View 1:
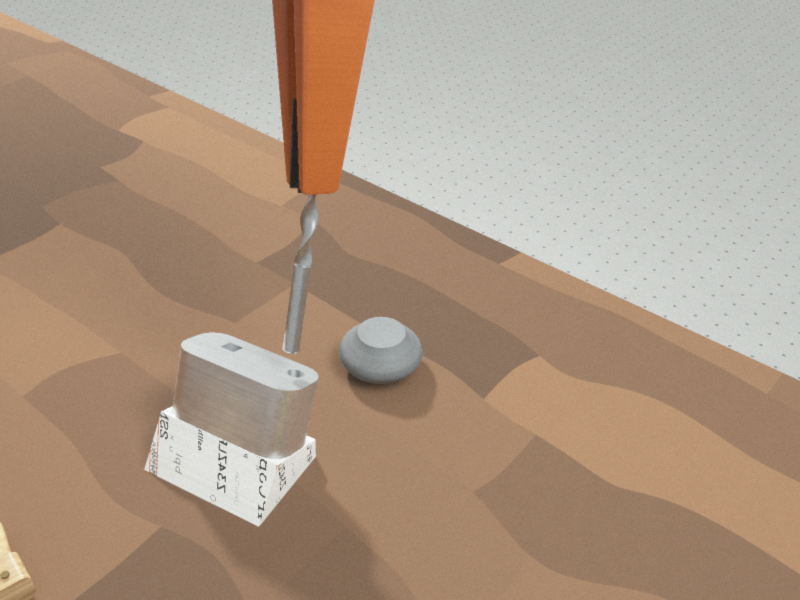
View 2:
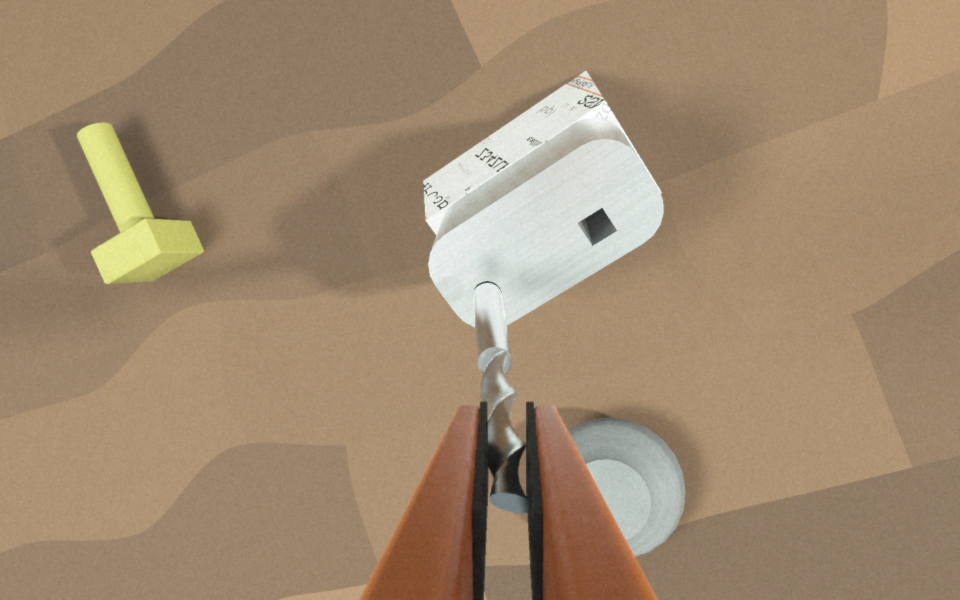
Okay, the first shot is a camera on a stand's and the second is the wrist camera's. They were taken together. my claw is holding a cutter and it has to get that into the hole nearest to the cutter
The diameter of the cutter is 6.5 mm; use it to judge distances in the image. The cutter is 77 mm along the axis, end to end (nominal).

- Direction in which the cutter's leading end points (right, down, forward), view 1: [-0.16, 0.96, 0.24]
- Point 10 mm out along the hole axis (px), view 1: x=299, y=349
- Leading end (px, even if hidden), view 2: x=487, y=295
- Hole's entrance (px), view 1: x=295, y=373
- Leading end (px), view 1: x=290, y=351
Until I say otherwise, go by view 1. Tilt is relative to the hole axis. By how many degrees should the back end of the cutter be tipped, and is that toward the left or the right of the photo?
2°, toward the right.
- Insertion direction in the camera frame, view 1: [-0.20, 0.93, 0.31]
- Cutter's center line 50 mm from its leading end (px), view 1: x=308, y=223
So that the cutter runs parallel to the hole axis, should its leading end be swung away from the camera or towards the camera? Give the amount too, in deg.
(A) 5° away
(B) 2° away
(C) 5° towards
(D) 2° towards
A
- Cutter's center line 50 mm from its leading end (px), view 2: x=500, y=405
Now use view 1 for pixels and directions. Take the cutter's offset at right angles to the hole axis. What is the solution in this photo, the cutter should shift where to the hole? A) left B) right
B
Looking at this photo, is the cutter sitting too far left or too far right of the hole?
It's sitting too far left.
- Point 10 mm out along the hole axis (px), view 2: x=485, y=311
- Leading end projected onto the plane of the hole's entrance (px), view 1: x=286, y=373
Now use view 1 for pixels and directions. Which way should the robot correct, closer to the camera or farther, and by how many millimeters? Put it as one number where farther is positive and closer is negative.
+1.3 mm
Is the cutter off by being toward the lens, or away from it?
Toward the lens, 1.3 mm.
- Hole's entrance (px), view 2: x=487, y=294
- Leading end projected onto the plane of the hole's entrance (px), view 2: x=488, y=281
